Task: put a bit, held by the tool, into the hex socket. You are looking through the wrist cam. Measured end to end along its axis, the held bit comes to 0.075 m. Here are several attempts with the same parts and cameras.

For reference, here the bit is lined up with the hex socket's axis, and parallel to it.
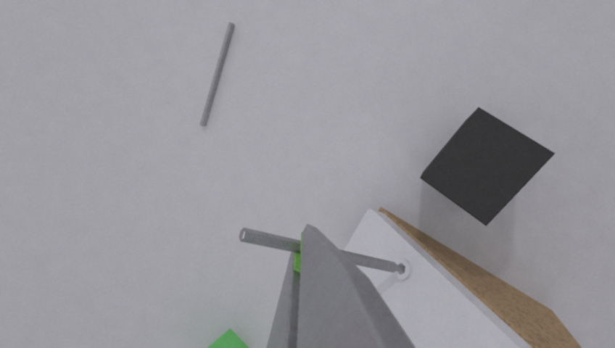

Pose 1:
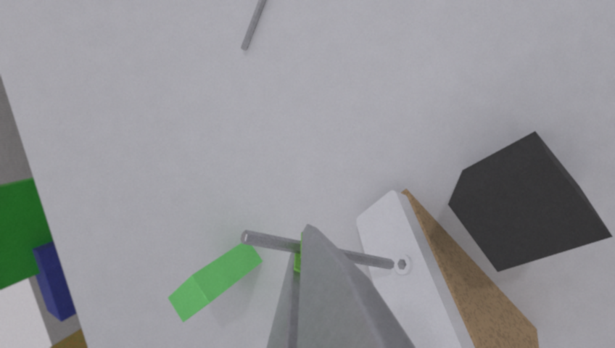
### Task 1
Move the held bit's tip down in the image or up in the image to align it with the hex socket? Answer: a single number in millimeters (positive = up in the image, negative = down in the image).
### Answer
1.1
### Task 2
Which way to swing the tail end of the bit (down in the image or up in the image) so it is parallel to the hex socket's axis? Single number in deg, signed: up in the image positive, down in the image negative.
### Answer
1

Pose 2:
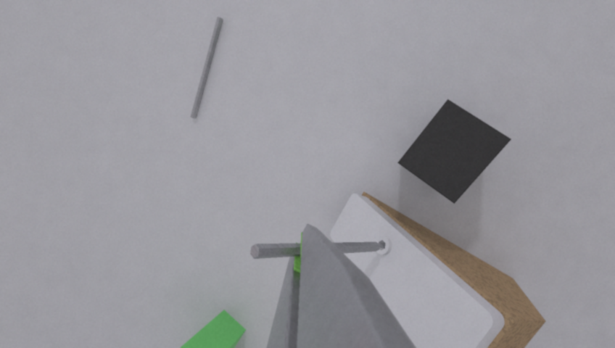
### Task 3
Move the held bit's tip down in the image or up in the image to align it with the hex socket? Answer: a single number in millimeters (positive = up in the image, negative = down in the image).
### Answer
1.2
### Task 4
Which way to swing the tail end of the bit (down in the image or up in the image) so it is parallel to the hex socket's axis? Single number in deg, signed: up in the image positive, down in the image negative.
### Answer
7

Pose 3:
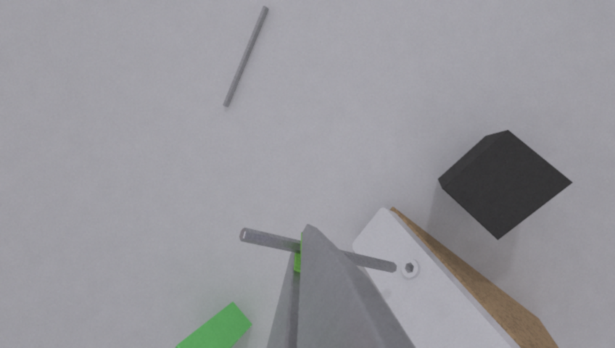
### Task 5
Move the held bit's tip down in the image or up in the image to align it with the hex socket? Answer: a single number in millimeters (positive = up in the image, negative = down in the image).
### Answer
2.1
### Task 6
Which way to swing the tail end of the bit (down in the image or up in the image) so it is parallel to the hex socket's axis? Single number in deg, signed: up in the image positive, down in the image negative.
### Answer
3

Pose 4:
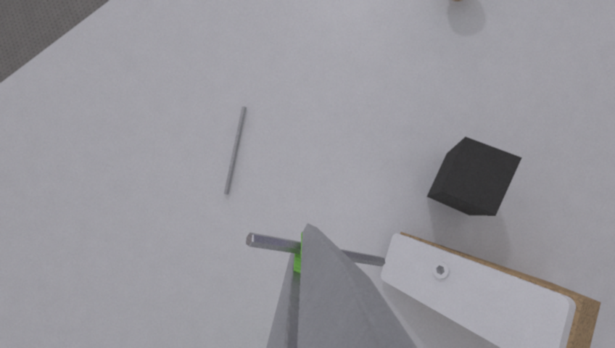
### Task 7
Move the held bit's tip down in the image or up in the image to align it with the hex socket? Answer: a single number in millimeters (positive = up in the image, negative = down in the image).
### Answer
1.8
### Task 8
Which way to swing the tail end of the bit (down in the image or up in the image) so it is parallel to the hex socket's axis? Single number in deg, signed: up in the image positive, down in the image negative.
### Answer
1

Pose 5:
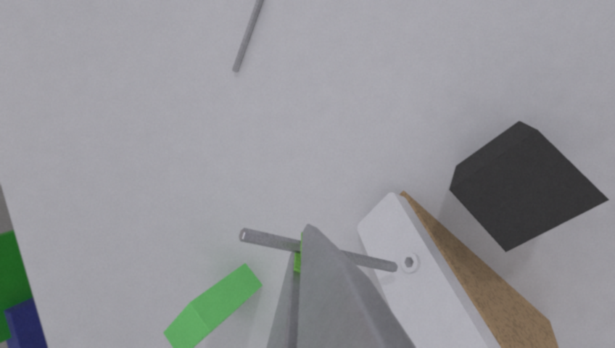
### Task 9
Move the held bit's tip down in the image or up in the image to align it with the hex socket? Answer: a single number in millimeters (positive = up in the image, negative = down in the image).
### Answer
3.7
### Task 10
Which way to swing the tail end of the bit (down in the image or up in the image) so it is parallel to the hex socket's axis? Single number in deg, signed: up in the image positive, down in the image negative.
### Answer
0

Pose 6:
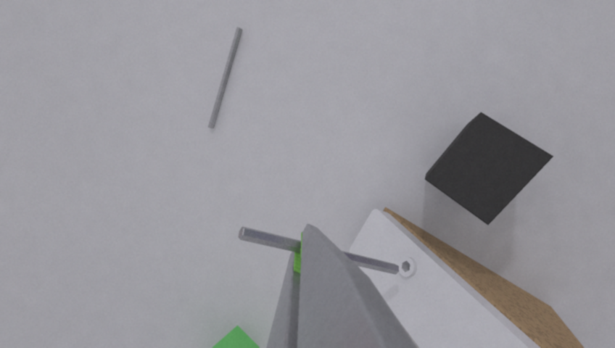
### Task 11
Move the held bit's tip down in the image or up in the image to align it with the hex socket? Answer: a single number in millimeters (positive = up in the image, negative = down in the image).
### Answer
2.2
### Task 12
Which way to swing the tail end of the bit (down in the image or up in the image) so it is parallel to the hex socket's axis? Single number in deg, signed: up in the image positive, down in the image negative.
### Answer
-1

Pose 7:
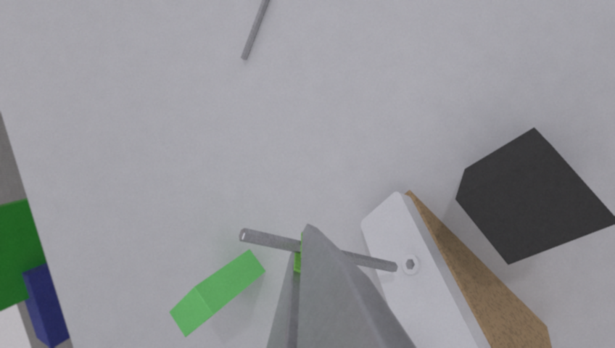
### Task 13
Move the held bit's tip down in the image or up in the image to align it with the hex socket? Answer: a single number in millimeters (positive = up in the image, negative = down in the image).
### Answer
2.9
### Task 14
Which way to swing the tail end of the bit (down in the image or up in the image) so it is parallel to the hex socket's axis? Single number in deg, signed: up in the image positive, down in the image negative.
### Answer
0
